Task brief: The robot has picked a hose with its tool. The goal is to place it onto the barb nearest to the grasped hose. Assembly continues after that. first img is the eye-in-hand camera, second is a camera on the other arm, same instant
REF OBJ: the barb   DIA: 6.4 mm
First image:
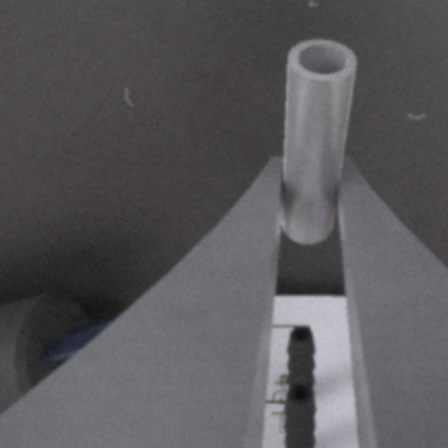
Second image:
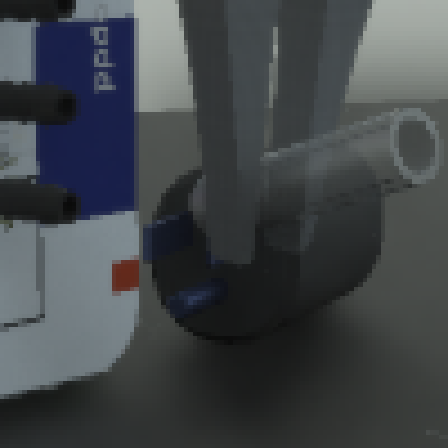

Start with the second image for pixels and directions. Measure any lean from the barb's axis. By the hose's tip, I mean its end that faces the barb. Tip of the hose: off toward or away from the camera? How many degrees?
Away, 7°
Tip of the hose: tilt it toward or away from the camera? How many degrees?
Toward, 7°
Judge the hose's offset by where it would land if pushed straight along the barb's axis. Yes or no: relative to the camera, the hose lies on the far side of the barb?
No
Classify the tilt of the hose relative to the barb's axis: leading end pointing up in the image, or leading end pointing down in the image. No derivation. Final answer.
Down
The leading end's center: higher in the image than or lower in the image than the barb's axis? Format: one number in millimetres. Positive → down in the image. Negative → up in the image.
-2.9
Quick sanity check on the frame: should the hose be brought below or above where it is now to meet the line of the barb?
Below
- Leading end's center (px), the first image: (307, 223)
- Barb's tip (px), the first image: (301, 334)
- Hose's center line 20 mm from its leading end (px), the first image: (314, 147)
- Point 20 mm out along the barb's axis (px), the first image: (302, 260)
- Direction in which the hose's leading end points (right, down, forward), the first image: [-0.07, 0.71, 0.71]
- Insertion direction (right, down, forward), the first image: [-0.02, 0.89, 0.45]
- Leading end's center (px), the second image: (214, 208)
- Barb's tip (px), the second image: (69, 207)
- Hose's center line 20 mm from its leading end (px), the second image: (316, 176)
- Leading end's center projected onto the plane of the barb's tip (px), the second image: (64, 187)
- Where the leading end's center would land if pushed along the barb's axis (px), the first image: (305, 346)
